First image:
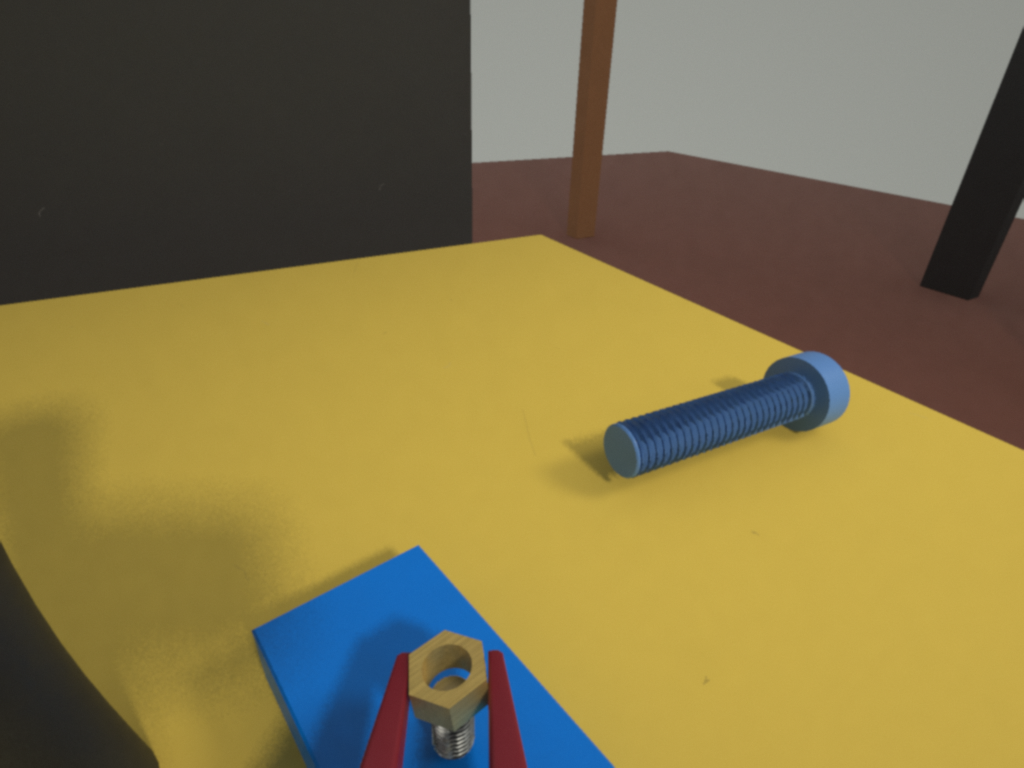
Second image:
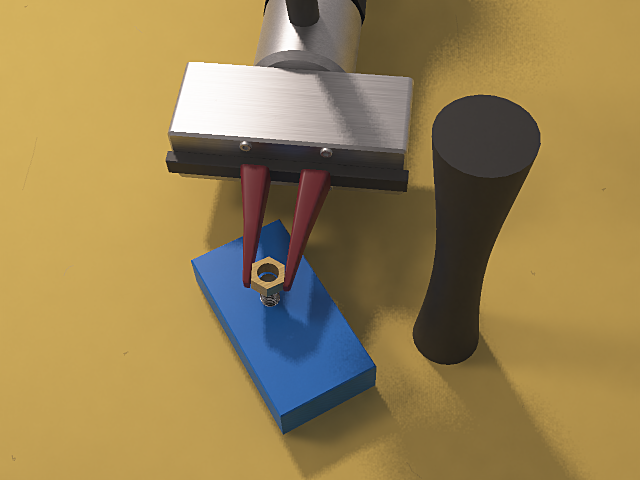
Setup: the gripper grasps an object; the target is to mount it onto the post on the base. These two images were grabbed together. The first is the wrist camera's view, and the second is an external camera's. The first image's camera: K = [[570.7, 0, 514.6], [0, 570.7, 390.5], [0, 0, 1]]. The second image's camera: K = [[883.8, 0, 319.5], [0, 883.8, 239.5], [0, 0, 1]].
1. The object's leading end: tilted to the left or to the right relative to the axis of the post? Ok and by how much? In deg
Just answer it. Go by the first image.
6 degrees right
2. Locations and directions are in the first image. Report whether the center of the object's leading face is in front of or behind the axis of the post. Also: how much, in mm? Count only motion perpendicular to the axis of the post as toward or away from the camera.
0 mm
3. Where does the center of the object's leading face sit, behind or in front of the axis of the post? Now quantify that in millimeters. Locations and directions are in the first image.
0 mm
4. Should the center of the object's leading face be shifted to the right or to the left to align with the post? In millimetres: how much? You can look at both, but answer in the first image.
0 mm
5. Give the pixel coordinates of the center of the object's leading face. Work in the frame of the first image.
(451, 690)
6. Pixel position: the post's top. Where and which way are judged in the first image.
(451, 694)
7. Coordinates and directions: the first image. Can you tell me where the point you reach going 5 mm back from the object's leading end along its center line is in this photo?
(448, 673)
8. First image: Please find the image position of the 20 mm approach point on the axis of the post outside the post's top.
(448, 619)
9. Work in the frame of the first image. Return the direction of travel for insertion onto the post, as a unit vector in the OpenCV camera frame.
[-0.03, 0.86, 0.50]
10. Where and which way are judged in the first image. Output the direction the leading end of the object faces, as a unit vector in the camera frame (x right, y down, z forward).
[0.07, 0.86, 0.50]
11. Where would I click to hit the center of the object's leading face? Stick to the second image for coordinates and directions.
(267, 281)
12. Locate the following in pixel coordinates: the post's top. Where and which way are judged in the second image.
(267, 281)
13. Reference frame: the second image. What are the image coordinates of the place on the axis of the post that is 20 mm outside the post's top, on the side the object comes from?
(264, 254)
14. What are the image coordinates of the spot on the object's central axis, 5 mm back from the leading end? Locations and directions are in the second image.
(267, 274)
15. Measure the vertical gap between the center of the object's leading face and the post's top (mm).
1
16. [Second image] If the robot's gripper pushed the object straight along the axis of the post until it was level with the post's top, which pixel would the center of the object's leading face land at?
(267, 282)
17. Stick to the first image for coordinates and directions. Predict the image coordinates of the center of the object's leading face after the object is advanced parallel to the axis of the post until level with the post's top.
(451, 693)
